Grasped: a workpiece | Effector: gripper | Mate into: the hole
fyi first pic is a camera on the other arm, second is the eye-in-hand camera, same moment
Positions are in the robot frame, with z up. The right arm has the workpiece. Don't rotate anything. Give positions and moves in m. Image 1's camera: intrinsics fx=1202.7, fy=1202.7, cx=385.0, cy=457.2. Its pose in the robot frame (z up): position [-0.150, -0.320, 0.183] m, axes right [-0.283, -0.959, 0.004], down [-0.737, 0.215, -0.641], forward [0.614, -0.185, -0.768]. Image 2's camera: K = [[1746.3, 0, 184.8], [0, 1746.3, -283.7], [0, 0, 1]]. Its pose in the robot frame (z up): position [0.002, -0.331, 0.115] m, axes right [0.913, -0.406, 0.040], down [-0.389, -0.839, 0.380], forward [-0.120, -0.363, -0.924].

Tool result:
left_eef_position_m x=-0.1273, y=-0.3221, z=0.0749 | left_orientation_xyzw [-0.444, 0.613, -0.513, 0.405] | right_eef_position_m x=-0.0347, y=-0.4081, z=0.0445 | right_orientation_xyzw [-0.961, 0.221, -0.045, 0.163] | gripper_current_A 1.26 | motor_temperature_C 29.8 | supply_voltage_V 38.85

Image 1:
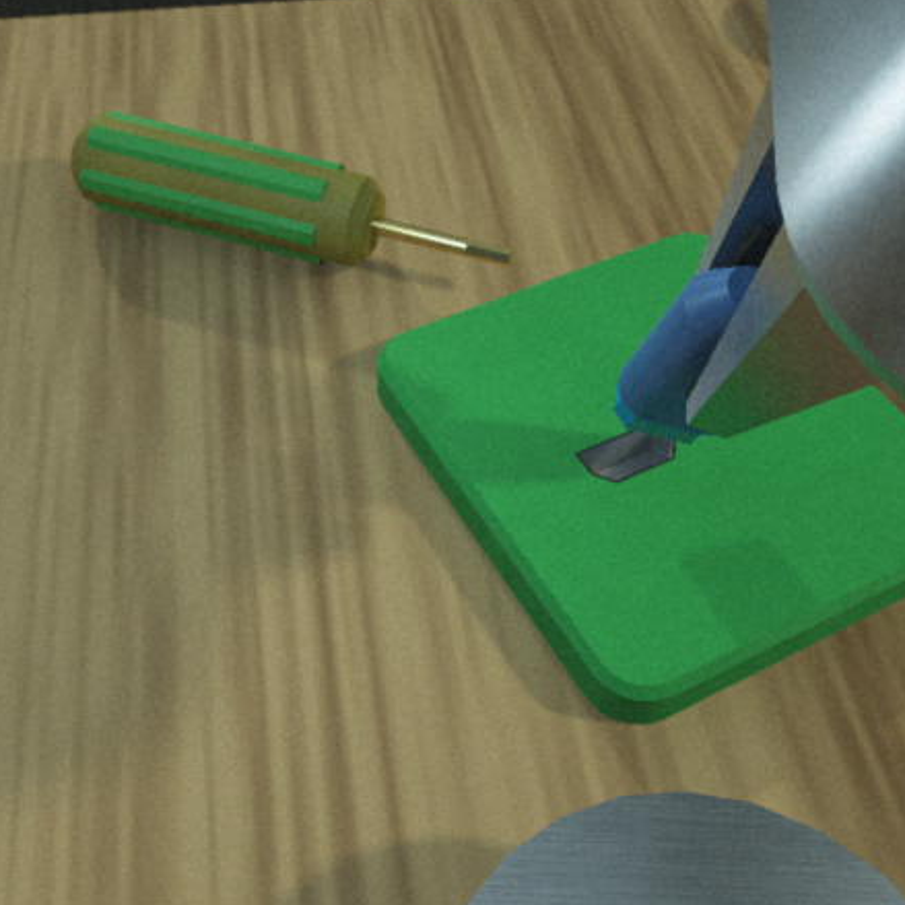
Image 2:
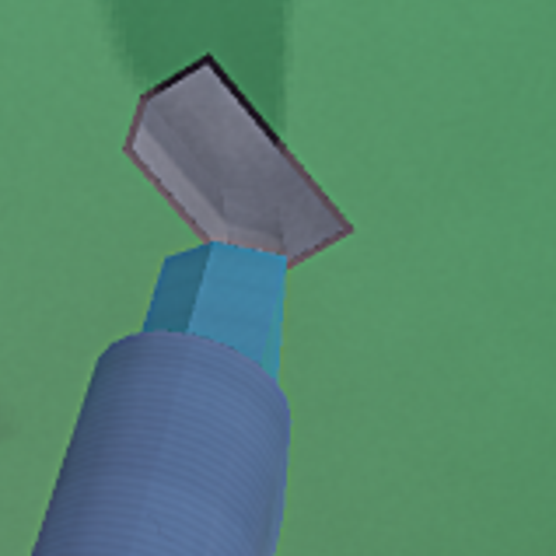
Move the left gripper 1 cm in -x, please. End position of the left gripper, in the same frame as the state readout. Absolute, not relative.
x=-0.1373, y=-0.3221, z=0.0749
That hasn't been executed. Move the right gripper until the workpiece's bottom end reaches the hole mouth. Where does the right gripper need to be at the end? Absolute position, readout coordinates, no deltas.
x=-0.0324, y=-0.4057, z=0.0326
